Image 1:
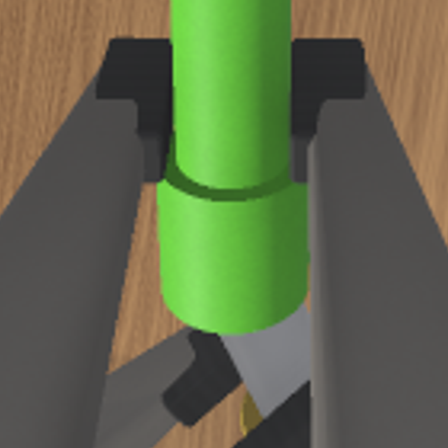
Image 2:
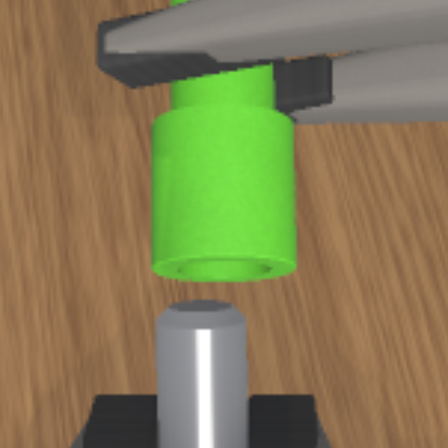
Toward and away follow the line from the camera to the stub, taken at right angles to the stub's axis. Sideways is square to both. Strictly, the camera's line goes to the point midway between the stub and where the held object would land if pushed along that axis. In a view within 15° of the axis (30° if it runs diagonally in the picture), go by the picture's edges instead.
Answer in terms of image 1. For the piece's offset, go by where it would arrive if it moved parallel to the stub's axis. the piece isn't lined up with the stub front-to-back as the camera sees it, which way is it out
forward, toward the camera
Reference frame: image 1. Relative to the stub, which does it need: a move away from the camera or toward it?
away
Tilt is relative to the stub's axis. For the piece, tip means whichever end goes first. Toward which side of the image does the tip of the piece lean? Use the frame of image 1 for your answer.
Left
